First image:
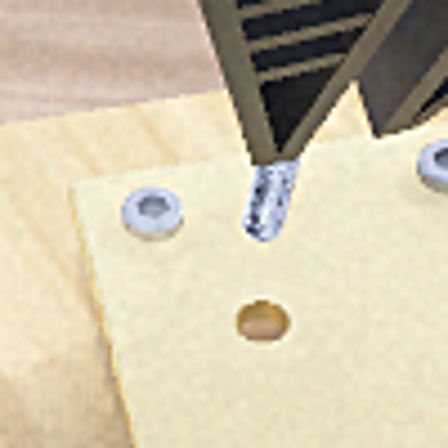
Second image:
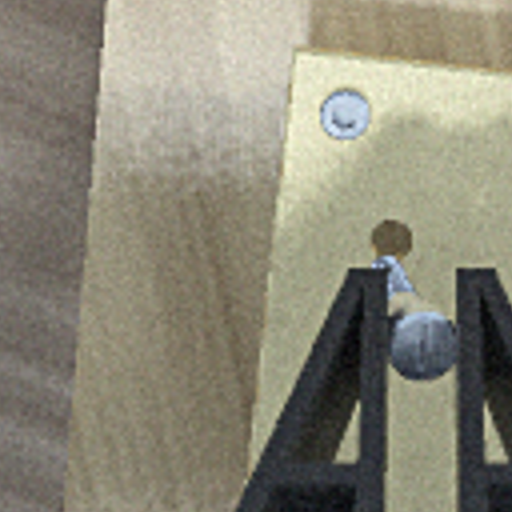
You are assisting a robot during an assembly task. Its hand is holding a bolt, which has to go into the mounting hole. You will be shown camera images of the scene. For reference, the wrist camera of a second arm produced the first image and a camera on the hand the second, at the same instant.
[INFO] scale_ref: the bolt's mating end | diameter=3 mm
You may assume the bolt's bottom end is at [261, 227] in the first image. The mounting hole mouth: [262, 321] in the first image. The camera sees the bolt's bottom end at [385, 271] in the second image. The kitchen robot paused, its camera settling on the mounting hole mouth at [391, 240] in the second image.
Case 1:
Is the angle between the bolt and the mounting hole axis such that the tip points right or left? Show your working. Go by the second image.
Tip at [385, 271]
20 mm back along its center line: [422, 344]
If it were straight, that would be at [379, 343]
The difference has a component of 42.8 px right
At about 12.89 px/mm, that's 42.8 / 12.89 = 3.3 mm
Its back end leans asin(3.3 / 20) = 9° that way, so its tip points left
Final answer: Left
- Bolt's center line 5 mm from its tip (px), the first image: [274, 176]
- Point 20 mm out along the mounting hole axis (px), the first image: [270, 127]
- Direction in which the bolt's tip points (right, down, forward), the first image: [-0.15, 0.69, 0.71]
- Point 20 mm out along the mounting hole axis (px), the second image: [386, 304]
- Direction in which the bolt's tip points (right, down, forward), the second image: [-0.17, -0.19, 0.97]
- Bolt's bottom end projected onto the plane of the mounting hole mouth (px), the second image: [387, 240]
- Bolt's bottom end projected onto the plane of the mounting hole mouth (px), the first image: [257, 322]
